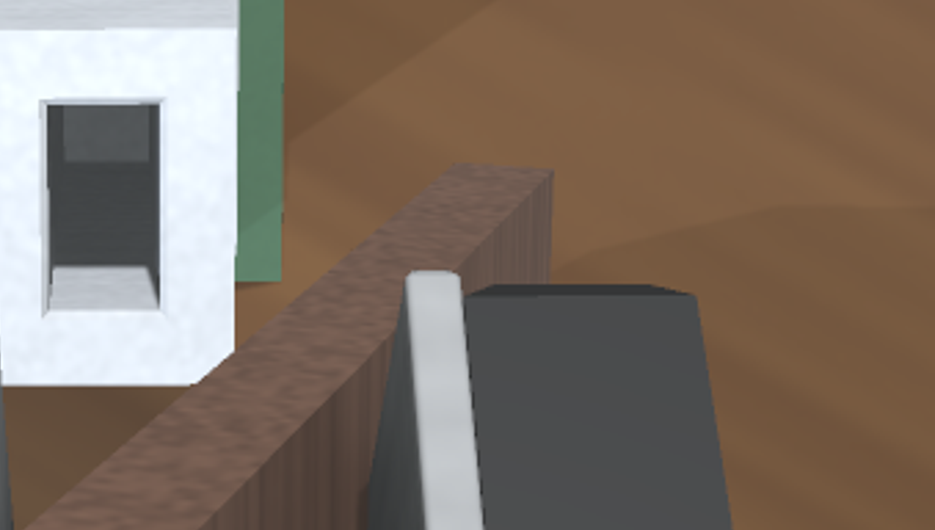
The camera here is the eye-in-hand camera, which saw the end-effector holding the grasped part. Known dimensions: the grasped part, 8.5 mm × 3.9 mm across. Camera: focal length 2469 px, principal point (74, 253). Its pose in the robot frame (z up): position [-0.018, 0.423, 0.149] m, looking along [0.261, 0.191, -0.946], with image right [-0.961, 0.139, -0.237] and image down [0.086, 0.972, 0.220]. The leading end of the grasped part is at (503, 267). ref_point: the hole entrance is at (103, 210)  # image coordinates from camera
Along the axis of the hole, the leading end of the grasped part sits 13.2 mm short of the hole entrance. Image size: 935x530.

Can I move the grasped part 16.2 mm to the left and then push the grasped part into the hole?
No. Tilt the grasped part's rear end 21° to the right, pivoting on its leading end. Then make that move, and slide it straight in.
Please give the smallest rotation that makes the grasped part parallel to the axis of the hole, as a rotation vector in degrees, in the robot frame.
[-2, -21, 0]
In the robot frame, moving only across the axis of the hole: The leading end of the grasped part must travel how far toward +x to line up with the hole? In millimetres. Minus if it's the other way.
+15.7
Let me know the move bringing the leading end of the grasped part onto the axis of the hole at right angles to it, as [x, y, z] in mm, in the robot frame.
[15.7, -1.8, 3.6]
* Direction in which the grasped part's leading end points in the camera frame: [0.37, -0.23, 0.90]
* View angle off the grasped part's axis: 19°
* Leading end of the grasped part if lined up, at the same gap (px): (102, 277)
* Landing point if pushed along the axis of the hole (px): (458, 200)
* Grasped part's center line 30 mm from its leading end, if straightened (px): (664, 508)
